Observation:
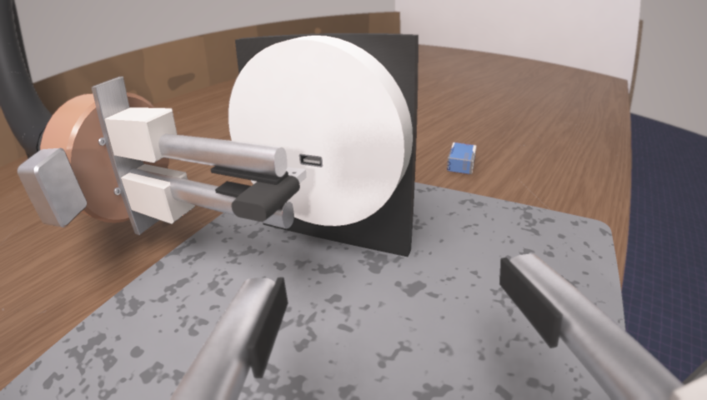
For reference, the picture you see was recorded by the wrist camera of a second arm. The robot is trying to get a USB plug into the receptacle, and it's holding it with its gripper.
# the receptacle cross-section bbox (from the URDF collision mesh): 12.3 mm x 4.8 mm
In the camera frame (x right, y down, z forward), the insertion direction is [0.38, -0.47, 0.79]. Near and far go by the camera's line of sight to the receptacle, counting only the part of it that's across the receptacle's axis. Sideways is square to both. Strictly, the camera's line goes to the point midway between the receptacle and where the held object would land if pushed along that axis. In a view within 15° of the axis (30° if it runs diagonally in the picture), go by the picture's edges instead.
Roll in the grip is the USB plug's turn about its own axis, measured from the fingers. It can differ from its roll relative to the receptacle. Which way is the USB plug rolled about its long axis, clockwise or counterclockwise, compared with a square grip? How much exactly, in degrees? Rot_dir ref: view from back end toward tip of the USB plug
0 degrees

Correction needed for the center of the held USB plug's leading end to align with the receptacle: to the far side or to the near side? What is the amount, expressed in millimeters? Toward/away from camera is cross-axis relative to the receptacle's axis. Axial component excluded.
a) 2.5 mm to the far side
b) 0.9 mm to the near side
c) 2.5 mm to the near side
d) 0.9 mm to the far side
a

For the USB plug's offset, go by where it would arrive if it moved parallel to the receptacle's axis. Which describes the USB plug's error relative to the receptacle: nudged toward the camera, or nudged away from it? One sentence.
It's nudged toward the camera.

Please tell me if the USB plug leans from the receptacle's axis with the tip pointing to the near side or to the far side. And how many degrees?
4 degrees to the far side

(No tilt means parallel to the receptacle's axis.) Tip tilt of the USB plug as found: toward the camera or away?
As found, the tip is tilted 4° away from the camera.
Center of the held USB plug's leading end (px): (295, 171)
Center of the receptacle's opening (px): (310, 160)
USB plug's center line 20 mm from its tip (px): (274, 189)
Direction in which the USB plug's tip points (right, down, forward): [0.34, -0.44, 0.83]
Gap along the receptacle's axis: 18.3 mm
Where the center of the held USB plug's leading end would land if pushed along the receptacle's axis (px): (313, 157)
